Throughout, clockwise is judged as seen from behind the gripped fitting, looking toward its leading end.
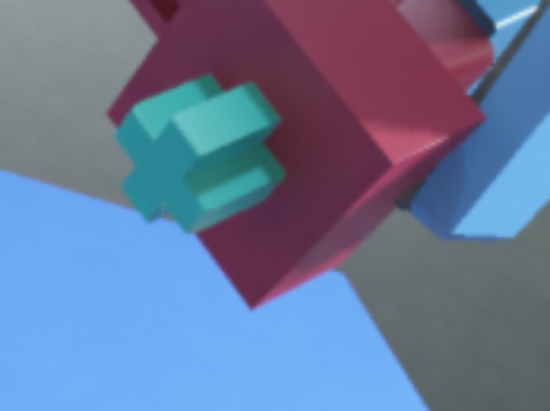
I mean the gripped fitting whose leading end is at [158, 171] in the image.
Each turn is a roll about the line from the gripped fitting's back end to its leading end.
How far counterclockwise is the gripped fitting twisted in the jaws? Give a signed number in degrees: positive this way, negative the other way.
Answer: 16
